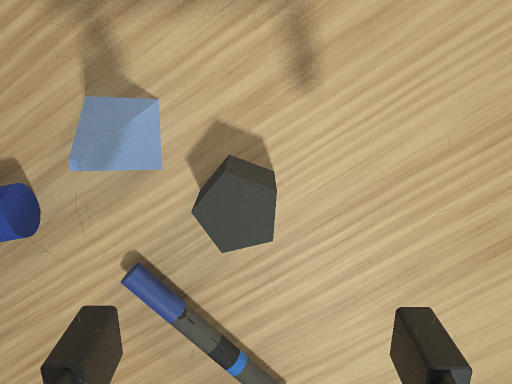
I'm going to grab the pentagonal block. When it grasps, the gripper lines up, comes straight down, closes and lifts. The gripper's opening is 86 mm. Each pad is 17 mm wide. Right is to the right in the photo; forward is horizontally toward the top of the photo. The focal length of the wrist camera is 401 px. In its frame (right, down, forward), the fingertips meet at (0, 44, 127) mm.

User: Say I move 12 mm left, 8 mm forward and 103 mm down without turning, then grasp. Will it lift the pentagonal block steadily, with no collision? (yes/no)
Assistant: yes

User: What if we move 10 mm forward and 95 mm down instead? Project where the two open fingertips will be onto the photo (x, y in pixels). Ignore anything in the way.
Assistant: (175, 197) and (337, 197)

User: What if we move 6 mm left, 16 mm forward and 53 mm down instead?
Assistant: (143, 218) and (344, 219)
